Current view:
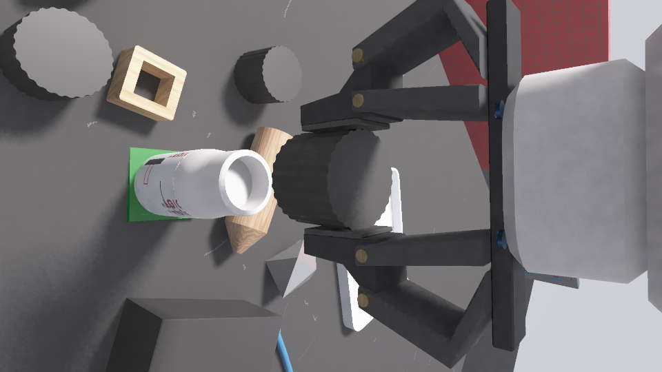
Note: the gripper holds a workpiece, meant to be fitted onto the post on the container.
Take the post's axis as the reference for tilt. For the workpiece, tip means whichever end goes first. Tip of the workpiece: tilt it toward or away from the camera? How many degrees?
Toward, 5.1°

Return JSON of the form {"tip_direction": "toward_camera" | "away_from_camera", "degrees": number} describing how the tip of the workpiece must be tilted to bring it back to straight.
{"tip_direction": "toward_camera", "degrees": 5.1}

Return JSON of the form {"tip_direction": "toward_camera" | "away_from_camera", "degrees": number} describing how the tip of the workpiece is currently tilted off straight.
{"tip_direction": "away_from_camera", "degrees": 5.1}

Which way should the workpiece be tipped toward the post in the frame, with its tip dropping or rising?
dropping

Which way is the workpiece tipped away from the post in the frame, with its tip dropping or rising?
rising

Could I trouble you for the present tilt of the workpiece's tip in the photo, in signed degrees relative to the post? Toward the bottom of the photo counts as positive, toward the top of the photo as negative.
-2.5°

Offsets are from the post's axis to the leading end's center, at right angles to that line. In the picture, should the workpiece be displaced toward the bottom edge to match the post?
Yes

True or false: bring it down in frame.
True
